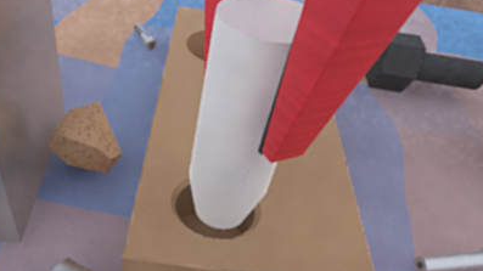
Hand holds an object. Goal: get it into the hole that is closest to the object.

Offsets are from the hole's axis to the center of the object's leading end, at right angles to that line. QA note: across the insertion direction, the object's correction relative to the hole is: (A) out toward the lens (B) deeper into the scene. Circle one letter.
B
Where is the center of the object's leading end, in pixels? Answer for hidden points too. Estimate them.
(220, 209)
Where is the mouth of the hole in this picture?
(216, 204)
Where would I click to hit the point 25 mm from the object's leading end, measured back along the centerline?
(236, 147)
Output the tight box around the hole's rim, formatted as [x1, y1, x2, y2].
[175, 176, 256, 235]
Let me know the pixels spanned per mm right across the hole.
3.2
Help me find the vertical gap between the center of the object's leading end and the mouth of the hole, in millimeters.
0.2
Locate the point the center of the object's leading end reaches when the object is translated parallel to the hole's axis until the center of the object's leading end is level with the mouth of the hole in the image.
(220, 210)
